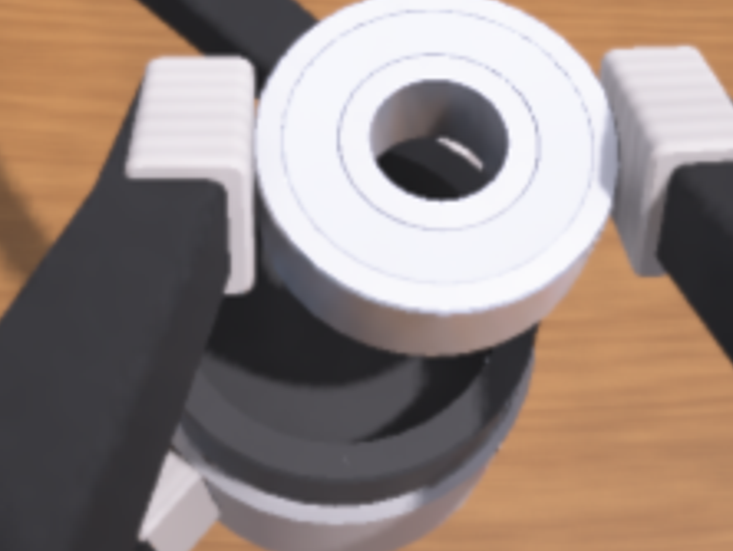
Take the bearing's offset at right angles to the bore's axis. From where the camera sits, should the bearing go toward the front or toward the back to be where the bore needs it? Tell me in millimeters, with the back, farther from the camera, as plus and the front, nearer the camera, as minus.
-5.2 mm
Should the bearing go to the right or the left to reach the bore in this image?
The left
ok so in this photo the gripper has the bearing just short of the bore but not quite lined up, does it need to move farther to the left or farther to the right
farther to the left
